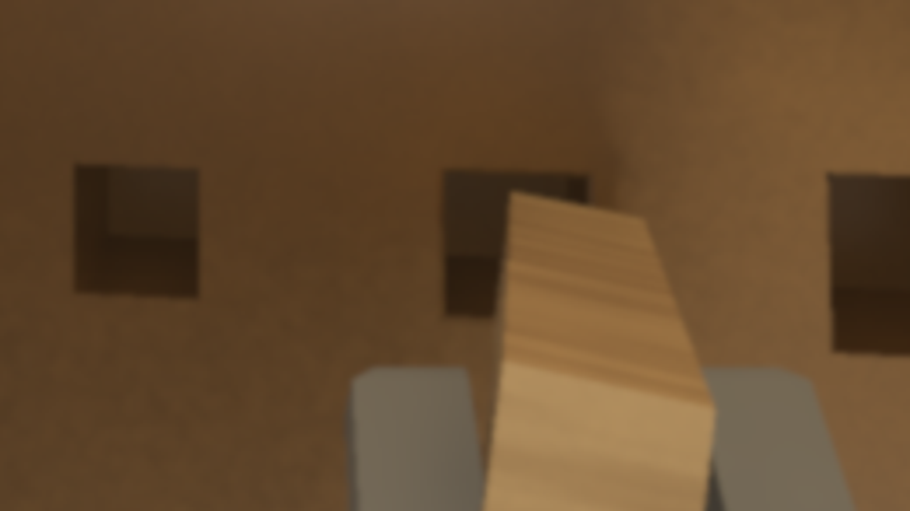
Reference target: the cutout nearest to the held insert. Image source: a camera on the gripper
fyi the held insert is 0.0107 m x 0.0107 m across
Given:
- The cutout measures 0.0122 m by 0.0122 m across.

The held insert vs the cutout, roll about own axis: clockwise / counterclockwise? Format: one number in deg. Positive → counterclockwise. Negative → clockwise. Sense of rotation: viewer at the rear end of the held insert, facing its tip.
-8
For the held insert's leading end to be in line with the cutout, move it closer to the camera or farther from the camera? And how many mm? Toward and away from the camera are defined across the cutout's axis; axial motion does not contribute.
1.7 mm closer
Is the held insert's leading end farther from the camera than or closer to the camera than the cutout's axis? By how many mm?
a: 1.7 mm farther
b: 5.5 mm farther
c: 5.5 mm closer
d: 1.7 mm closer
a
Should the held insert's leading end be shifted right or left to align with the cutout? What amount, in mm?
3.6 mm left
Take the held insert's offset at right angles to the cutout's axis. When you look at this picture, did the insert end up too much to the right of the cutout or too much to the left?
right
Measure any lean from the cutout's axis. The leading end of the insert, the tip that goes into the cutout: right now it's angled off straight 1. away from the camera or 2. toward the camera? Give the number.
1
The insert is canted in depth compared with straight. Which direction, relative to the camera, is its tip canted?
Away from the camera
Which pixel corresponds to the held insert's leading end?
[568, 271]
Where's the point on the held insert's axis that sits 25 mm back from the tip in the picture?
[577, 341]
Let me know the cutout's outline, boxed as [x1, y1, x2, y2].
[443, 172, 591, 325]
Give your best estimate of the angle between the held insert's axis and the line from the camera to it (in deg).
11
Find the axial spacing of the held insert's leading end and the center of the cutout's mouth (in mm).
3.8
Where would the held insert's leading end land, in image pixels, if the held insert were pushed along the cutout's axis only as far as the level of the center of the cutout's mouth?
[564, 258]
